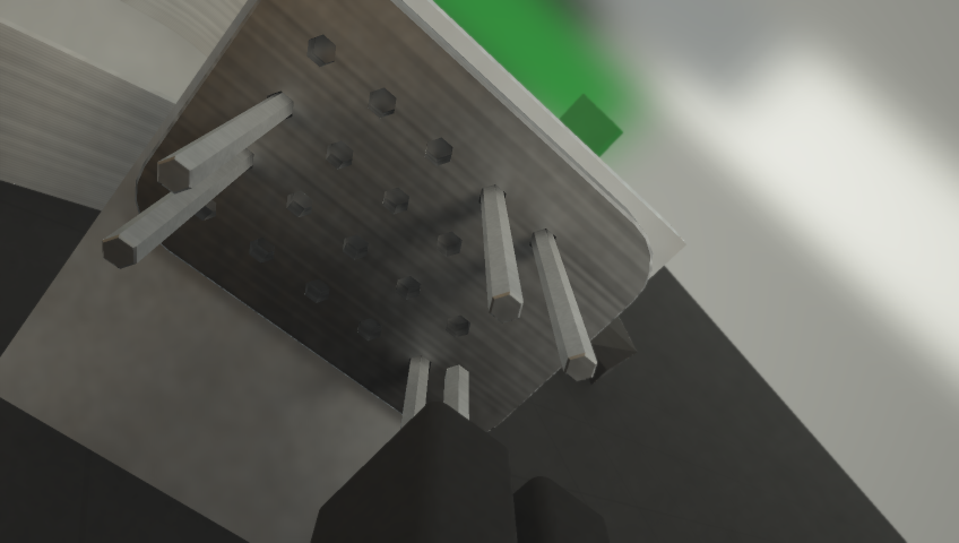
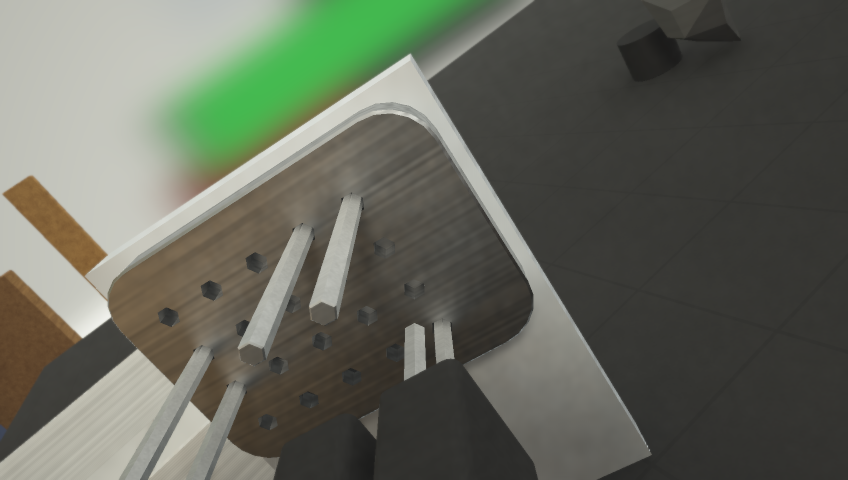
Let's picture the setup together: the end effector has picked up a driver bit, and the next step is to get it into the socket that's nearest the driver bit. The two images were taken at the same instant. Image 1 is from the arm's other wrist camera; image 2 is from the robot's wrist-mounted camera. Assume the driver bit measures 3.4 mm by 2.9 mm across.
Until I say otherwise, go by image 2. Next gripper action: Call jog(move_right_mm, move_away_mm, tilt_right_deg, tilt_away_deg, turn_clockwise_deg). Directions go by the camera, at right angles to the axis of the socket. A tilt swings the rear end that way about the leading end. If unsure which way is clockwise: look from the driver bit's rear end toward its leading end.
jog(0.0, -0.1, 0, 0, 0)
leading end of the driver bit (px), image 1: [456, 374]
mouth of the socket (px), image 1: [458, 326]
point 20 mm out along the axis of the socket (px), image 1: [456, 404]
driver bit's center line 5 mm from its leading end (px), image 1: [456, 396]
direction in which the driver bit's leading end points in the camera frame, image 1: [-0.01, -0.41, 0.91]
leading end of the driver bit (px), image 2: [414, 331]
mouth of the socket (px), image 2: [414, 289]
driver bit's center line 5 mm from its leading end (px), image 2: [415, 351]
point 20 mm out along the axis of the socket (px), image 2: [414, 358]
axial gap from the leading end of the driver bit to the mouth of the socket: 13.2 mm
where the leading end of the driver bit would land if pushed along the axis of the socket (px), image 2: [414, 289]
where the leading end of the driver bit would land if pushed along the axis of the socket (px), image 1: [457, 326]
